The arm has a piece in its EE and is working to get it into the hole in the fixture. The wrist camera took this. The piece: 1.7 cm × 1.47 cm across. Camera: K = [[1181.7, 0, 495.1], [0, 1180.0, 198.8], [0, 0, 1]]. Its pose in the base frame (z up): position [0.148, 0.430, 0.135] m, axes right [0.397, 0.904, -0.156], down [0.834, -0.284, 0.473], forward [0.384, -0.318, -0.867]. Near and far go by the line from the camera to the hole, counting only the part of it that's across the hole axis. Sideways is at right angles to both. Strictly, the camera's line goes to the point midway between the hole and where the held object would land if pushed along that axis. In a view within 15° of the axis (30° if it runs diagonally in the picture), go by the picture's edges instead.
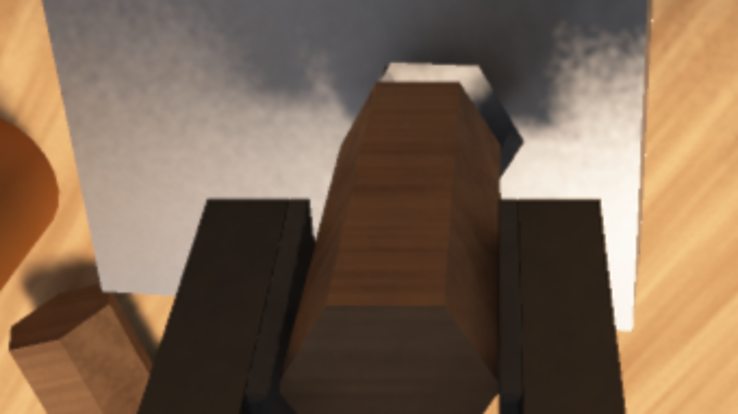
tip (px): (420, 145)
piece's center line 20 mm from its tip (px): (408, 240)

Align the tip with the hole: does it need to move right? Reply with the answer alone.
yes

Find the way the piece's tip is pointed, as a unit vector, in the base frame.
[-0.06, -0.15, -0.99]

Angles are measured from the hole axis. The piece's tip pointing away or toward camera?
away

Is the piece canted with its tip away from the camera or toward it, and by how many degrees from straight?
Tip away from the camera, 4°
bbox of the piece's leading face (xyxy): [344, 81, 495, 206]

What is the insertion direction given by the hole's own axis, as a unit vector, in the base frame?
[0.00, 0.00, -1.00]
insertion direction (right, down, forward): [0.16, -0.47, 0.87]
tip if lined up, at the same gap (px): (427, 154)
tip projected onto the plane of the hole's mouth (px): (428, 128)
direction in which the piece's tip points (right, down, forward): [0.00, -0.48, 0.88]

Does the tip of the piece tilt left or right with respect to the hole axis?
left
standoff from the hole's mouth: 4 mm

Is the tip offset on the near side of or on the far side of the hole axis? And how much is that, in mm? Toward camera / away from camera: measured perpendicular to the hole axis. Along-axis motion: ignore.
1 mm to the near side

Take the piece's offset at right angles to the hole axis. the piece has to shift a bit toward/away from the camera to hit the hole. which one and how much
away, 1 mm
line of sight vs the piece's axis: 26 degrees
